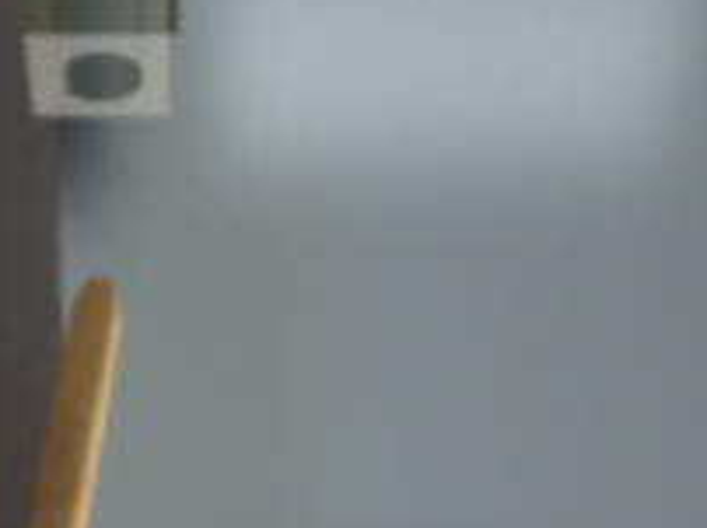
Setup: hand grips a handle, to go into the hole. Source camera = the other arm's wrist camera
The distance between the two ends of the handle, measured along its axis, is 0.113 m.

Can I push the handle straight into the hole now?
No. Tilt the handle's tail end 10 degrees right and 6 degrees to the far side, pivoting on its leading end. Shift the handle 4 mm to the near side. Then guide it straight in.
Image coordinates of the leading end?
(100, 286)
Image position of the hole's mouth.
(101, 78)
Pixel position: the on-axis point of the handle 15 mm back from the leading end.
(78, 408)
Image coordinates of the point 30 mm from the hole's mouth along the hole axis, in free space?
(101, 331)
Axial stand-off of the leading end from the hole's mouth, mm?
24 mm
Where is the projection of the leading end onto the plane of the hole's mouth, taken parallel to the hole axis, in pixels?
(100, 93)
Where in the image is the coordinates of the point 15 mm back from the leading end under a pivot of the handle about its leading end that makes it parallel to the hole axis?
(100, 412)
